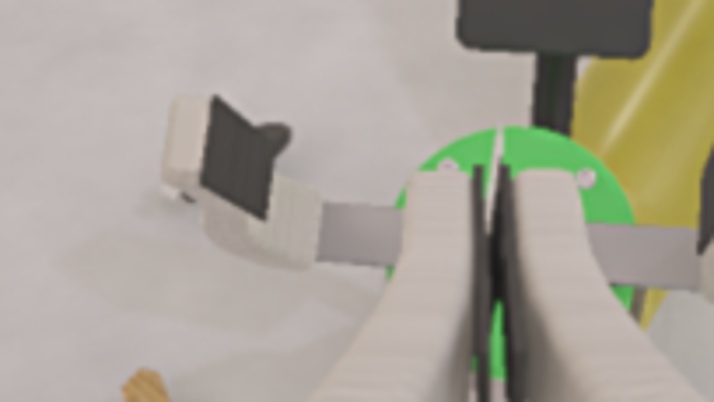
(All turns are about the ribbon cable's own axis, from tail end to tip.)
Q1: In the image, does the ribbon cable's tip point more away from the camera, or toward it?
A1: Away
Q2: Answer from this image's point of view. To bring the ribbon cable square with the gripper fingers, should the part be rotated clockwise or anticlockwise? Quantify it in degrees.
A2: Anticlockwise, 7 deg
